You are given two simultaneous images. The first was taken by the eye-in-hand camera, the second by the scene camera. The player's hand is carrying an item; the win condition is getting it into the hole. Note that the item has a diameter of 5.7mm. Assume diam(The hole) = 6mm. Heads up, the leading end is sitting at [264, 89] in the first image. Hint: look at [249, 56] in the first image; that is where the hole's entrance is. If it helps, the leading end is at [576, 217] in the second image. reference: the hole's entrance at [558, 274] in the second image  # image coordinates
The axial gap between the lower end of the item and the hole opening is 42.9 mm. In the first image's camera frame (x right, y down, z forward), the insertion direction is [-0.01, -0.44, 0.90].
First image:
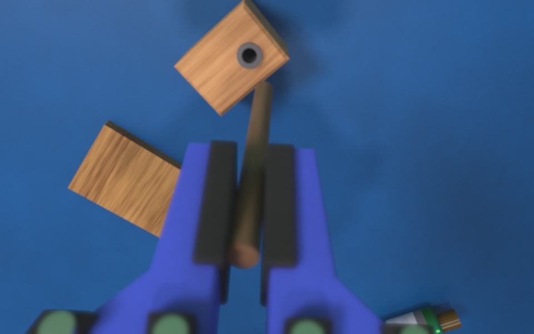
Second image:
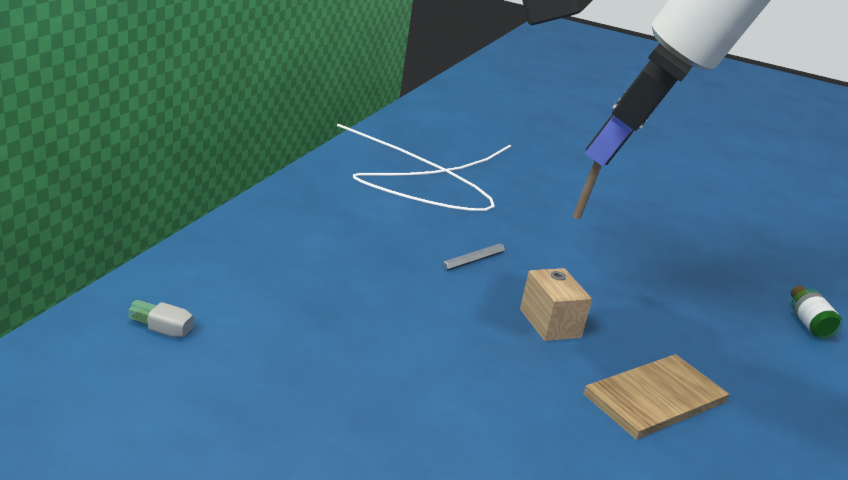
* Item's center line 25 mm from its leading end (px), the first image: [259, 126]
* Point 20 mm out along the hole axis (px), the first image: [247, 67]
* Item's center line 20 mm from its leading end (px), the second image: [586, 191]
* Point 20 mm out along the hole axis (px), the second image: [564, 249]
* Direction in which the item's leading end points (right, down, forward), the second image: [-0.24, 0.82, 0.53]
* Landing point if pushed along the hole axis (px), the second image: [562, 271]
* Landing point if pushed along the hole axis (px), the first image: [265, 60]
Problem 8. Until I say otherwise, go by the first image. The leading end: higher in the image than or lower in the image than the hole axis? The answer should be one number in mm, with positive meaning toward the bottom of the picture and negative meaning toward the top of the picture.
+1.6
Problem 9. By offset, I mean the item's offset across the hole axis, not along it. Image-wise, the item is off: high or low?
Low
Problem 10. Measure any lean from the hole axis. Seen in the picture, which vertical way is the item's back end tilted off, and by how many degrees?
Down, 6.7°
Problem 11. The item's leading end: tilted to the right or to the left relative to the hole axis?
Right
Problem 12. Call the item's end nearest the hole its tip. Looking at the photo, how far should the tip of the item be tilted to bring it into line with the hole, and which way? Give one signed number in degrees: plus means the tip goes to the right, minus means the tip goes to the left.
-2.4°
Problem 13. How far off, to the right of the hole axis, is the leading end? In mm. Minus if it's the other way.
+6.3
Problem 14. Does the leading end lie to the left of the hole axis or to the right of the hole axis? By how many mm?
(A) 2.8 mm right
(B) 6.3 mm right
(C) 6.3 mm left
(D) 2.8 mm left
B
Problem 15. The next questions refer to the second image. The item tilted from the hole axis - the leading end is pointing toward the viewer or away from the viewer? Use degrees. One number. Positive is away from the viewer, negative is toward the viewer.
+3.0
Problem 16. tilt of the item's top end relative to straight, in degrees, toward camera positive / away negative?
+3.0°
